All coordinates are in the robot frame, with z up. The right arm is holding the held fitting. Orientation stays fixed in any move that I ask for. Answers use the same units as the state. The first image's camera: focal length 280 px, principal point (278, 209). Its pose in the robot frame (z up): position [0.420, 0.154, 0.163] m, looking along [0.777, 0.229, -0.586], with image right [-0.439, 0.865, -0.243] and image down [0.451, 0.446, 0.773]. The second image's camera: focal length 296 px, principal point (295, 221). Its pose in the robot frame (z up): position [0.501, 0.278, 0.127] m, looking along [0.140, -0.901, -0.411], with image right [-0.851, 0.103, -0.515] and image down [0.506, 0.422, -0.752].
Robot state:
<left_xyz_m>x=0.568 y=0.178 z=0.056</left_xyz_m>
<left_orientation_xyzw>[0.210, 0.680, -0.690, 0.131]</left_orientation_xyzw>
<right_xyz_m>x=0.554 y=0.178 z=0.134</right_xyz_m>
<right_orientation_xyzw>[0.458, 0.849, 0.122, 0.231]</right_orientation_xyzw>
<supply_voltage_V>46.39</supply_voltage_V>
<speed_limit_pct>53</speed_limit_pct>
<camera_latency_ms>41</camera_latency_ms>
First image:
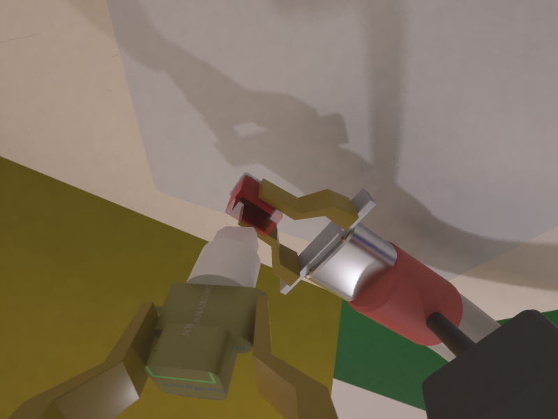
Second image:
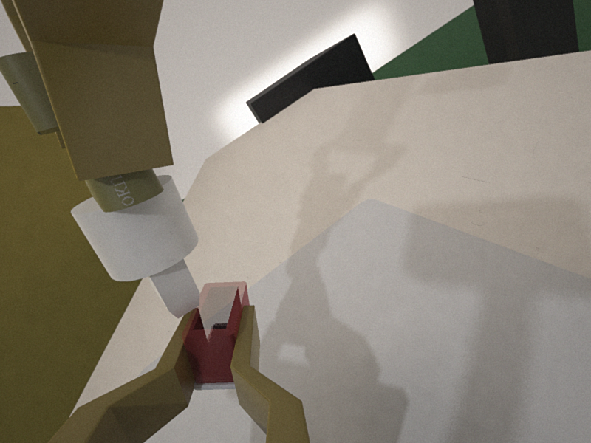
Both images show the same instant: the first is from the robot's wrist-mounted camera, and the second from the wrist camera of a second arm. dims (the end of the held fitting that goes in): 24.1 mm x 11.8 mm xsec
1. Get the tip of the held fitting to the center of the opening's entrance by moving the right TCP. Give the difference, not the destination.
x=-0.011 y=0.002 z=-0.009

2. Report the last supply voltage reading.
46.39 V
